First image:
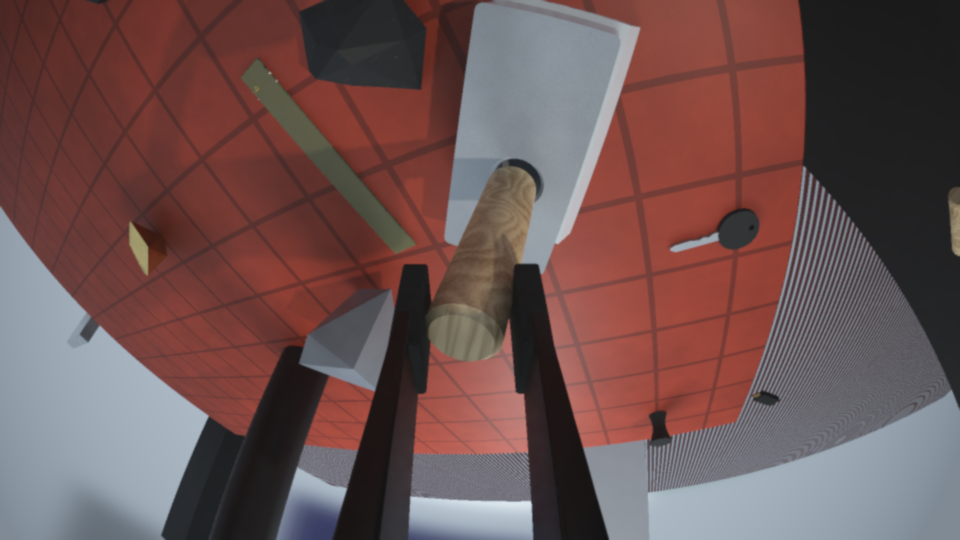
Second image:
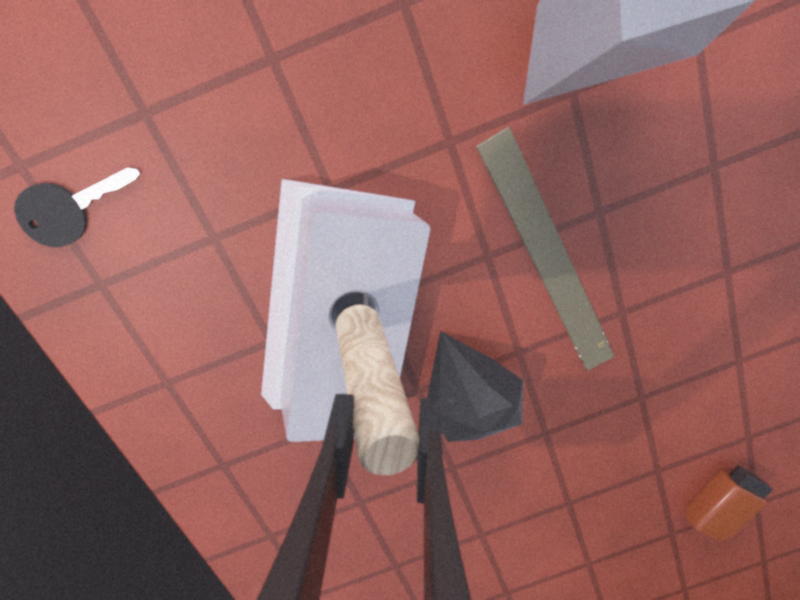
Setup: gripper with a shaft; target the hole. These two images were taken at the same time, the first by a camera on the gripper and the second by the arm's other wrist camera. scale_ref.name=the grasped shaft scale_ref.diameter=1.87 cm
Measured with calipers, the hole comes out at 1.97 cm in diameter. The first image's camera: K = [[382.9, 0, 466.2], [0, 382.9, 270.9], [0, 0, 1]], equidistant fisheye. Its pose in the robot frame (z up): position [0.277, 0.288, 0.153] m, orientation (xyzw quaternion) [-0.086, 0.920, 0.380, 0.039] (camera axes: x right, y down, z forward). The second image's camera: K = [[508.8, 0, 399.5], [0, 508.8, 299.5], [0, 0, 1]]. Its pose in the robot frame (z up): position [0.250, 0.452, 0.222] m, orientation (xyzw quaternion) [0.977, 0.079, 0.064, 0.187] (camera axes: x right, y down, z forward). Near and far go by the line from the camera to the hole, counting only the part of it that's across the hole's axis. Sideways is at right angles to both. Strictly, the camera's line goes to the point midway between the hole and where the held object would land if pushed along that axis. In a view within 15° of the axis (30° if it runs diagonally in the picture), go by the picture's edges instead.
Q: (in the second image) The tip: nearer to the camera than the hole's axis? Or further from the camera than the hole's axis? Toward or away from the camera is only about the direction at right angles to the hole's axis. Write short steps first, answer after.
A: The second image: tip at (357, 322), hole at (354, 314)
The first image: tip at (512, 187), hole at (516, 182)
Let g be the gap along the axis, d the offset away from the second image's camera, and s the offset to the right in the second image
s ≈ -0.4 mm
In the second image it looks 3.9 mm out along the axis: 0.48 g + 0.88 d = 3.9
In the first image it looks 2.3 mm out along the axis: 0.52 g - 0.59 d + 0.62 s = 2.3
Solving: g = 6.1 mm, d = 1.1 mm
So: Further

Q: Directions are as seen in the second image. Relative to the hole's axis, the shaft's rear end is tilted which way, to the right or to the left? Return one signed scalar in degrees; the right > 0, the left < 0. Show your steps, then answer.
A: Tip at (357, 322)
50 mm back along its center line: (376, 397)
If it were straight, that would be at (392, 387)
The difference has a component of 18.9 px to the left
At about 3.01 px/mm, that's 18.9 / 3.01 = 6.3 mm
Its rear end leans asin(6.3 / 50) = 7° that way, so its tip points to the right
So: -7

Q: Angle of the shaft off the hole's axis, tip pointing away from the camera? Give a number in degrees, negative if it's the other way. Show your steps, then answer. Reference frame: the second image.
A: If it were straight, the shaft would be seen about 30° from end-on
It's seen about 31° from end-on
Its rear end leans 31 - 30 = 1° further from the camera, so its tip points nearer to the camera
So: -1

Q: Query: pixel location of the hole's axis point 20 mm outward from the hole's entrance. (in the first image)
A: (502, 208)

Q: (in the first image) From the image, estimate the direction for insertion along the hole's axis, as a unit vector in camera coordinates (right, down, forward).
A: [0.35, -0.64, 0.69]

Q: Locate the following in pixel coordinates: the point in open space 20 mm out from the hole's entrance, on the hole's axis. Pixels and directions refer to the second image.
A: (365, 335)

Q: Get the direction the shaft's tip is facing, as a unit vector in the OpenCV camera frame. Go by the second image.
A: [-0.20, -0.46, 0.87]

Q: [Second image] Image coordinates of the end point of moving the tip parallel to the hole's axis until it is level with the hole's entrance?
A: (354, 316)

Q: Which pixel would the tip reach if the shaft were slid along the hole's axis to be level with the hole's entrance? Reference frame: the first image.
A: (516, 179)

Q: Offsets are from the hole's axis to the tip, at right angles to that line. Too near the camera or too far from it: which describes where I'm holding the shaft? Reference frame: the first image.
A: Too near the camera.

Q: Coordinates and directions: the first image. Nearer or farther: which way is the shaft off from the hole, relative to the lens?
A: Nearer
